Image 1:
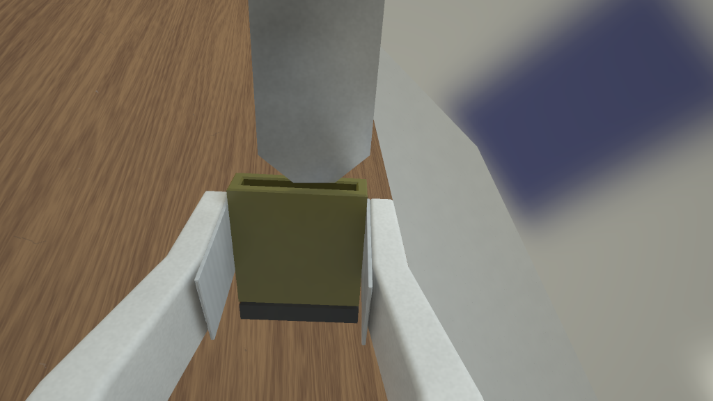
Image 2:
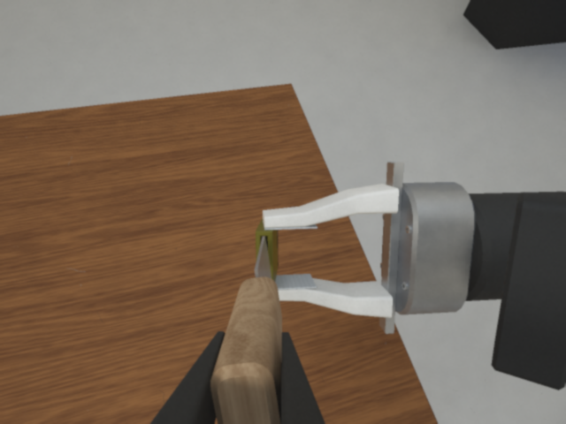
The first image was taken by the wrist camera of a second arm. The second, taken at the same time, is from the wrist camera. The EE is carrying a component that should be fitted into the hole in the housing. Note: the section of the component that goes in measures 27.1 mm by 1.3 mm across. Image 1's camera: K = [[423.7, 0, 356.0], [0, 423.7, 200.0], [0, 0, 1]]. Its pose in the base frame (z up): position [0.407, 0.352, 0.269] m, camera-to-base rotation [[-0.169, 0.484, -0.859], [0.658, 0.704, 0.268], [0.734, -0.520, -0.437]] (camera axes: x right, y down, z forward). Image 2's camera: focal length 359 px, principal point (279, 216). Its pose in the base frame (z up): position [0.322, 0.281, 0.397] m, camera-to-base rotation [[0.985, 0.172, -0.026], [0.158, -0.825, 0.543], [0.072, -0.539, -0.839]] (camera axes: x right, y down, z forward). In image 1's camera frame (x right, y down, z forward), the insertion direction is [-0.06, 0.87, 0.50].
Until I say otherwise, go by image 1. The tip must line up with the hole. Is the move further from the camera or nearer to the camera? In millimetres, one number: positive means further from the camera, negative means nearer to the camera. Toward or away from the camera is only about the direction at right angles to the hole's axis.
2.6
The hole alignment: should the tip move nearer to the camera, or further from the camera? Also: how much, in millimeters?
Further, 2.6 mm
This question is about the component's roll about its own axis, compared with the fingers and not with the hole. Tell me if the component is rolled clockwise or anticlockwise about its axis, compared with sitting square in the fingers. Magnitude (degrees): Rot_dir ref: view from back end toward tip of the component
Anticlockwise, 8 degrees
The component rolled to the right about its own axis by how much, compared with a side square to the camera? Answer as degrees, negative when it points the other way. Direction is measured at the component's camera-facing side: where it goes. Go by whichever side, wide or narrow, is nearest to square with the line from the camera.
3
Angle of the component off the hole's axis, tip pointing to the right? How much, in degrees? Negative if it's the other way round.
0
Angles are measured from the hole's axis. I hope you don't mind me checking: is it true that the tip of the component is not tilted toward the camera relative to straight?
Yes
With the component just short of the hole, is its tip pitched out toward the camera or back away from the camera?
Back away from the camera
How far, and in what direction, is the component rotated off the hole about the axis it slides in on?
7 degrees counterclockwise
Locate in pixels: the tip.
(314, 182)
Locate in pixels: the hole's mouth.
(299, 183)
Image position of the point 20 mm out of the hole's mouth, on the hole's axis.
(298, 108)
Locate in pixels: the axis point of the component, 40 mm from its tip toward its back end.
(317, 12)
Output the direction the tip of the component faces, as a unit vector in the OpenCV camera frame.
[-0.07, 0.84, 0.54]
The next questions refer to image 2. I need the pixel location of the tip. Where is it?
(268, 256)
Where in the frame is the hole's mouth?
(264, 262)
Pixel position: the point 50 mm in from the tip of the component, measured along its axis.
(262, 291)
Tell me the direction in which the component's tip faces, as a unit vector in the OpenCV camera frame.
[0.01, -0.19, 0.98]
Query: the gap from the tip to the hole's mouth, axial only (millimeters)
1.8 mm
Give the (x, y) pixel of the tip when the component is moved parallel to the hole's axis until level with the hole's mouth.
(268, 255)
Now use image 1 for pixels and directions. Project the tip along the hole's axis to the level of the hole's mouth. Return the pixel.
(314, 188)
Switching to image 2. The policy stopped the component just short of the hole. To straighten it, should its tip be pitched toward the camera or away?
Its tip should be pitched toward the camera.
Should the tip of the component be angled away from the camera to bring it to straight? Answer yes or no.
no
